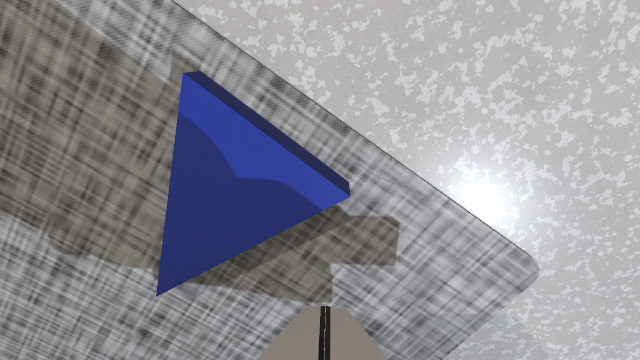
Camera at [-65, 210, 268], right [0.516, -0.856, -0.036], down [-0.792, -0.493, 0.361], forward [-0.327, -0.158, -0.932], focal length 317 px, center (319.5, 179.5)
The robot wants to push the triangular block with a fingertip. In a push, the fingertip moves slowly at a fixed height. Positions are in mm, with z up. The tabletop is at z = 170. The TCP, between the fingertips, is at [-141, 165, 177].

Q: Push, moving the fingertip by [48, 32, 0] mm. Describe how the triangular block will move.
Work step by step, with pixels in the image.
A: The push goes from [325, 314] to [317, 167].
In the image, it goes mostly up.
The center of mass is at [233, 191].
The push's line passes right of the center of mass.
Pushing up, right of the center of mass, turns it counterclockwise.
Answer: It slides, and turns counterclockwise by about 30° (seen from above).
